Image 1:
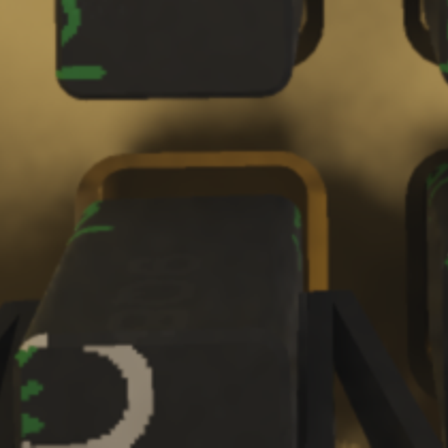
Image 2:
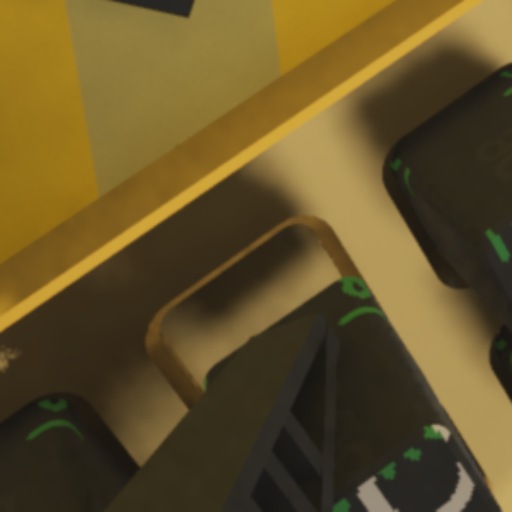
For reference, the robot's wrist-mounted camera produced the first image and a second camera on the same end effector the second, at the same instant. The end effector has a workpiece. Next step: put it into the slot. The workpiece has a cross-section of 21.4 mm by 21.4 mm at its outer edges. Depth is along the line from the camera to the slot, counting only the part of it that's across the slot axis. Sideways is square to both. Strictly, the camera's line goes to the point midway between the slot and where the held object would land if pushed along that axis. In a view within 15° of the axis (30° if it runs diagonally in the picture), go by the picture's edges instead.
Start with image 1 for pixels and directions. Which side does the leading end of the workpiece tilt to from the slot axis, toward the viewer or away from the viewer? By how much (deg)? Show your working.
If it were straight, the workpiece would be seen about 20° from end-on
It's seen about 24° from end-on
Its tail end leans 24 - 20 = 4° away from the viewer, so its leading end points toward the viewer
Final answer: 4° toward

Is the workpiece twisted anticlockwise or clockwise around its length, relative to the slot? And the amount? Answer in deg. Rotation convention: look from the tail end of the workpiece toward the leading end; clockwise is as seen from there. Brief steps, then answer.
Across its leading end, its midline runs from (89,307) to (295,300)
Matched to the slot, that would run from (89,305) to (296,302)
So it's rolled about 1° anticlockwise
Final answer: 1° anticlockwise

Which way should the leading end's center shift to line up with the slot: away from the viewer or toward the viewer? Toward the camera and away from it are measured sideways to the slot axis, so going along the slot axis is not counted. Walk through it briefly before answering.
Image 1: leading end at (193,304), slot at (201,280)
Image 2: leading end at (317,379), slot at (274,336)
Let g be the gap along the axis, d the offset away from image 1's camera, and s the offset to the right in image 1
s ≈ -0.2 mm
In image 1 it looks 2.2 mm out along the axis: 0.33 g + 0.94 d = 2.2
In image 2 it looks 7.0 mm out along the axis: 0.57 g - 0.18 d + 0.8 s = 7.0
Solving: g = 12.0 mm, d = -1.9 mm
Final answer: Away
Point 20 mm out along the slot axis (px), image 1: (180,356)
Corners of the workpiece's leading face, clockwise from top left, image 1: (87,204), (293,198), (298,402), (92,409)
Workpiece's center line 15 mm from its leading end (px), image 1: (175,379)
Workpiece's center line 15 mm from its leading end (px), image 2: (353,460)
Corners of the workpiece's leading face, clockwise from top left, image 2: (202,374), (350,272), (423,384), (285,485)
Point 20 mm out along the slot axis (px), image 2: (326,426)
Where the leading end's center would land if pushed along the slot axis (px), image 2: (287,329)
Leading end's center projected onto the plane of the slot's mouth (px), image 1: (204,263)
